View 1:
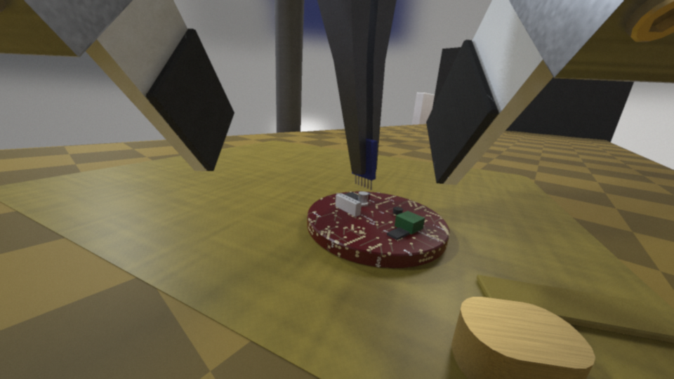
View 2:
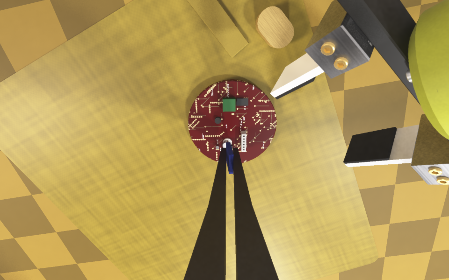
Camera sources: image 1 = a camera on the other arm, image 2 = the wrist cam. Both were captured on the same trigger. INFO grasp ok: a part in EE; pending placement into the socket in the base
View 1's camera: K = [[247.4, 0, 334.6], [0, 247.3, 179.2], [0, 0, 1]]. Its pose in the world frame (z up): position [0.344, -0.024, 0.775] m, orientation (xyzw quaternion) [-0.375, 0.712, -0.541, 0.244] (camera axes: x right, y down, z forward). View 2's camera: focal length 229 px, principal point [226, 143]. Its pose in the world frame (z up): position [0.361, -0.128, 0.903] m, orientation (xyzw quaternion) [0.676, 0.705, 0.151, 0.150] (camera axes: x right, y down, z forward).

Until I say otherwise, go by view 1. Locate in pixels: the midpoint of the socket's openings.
[348, 198]
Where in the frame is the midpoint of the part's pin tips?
[363, 186]
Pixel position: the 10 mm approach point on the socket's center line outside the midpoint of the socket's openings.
[349, 181]
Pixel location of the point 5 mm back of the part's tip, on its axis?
[363, 178]
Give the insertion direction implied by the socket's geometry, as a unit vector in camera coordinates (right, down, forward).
[-0.06, 0.95, 0.30]
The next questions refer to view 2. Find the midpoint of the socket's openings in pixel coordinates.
[243, 143]
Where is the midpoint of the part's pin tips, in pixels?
[227, 147]
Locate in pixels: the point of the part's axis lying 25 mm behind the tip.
[230, 162]
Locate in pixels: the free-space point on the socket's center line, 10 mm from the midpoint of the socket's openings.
[244, 148]
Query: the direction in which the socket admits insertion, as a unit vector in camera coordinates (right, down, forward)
[0.01, -0.42, 0.91]
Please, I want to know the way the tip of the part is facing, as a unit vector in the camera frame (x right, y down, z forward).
[-0.09, -0.41, 0.91]
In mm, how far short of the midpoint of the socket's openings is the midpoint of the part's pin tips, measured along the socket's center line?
3.7 mm
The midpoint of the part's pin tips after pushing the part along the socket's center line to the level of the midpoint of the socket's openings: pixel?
[227, 145]
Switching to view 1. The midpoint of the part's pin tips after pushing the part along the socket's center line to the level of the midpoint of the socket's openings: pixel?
[362, 192]
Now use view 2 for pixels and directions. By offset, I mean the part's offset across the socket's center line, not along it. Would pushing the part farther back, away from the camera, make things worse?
Yes
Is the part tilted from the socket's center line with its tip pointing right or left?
left
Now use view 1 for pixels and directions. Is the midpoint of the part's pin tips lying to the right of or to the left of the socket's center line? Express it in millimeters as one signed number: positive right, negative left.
7.9
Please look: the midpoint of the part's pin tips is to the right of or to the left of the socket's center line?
right
